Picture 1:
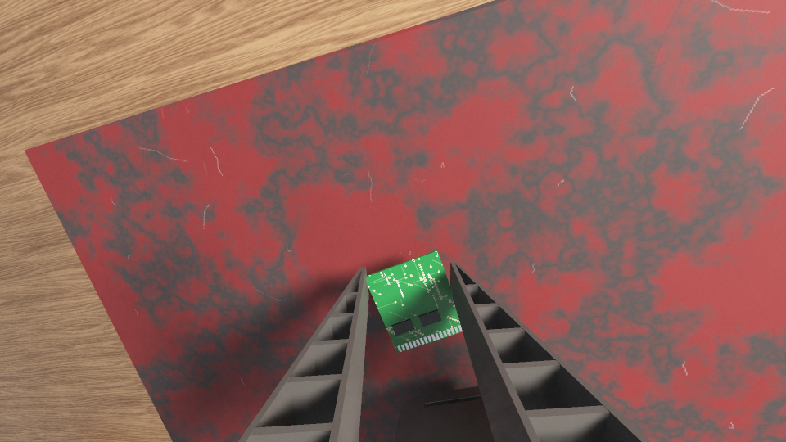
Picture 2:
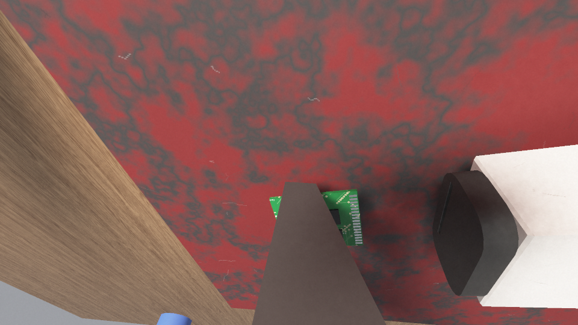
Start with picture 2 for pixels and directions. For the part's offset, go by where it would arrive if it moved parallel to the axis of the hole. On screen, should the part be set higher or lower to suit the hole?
higher

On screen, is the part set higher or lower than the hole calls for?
lower
